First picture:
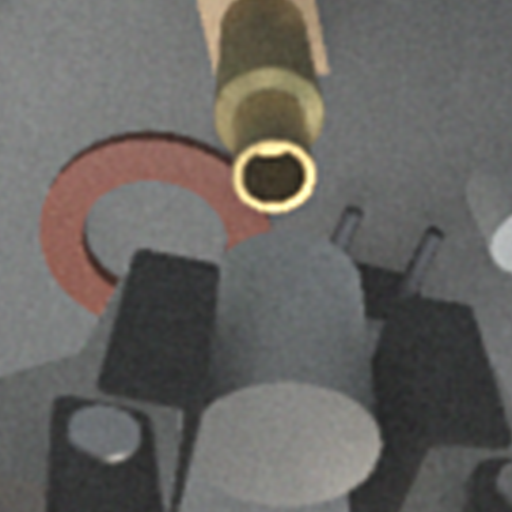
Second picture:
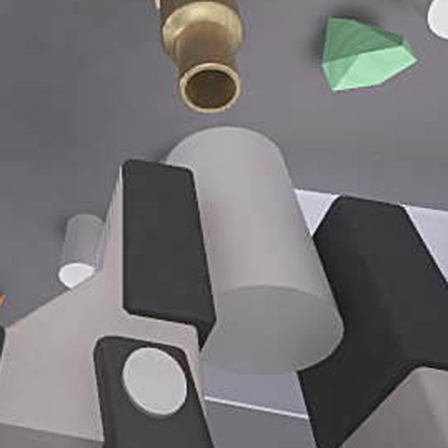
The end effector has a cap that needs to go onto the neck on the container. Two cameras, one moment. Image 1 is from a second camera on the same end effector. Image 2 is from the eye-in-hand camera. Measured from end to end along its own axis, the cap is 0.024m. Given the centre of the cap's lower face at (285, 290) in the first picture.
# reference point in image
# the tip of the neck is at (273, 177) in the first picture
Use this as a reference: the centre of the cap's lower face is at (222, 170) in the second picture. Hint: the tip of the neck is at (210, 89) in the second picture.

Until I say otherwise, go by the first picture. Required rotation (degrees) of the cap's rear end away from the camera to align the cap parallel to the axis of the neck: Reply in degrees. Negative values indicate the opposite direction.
1
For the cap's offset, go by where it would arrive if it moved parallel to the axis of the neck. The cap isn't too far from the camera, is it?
Yes, it is.
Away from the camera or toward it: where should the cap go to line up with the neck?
Toward it
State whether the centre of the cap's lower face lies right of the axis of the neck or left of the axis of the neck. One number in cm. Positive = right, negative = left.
0.03
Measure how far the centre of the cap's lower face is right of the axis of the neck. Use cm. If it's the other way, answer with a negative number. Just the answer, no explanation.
0.03
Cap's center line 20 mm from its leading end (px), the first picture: (285, 420)
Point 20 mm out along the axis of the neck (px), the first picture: (280, 266)
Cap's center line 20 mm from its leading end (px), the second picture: (252, 302)
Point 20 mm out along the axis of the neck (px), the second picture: (223, 170)
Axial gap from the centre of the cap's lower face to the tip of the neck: 2.20 cm
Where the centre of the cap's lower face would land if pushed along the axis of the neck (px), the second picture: (208, 80)
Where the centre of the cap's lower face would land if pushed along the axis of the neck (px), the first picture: (277, 189)
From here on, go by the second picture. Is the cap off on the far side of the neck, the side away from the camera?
No
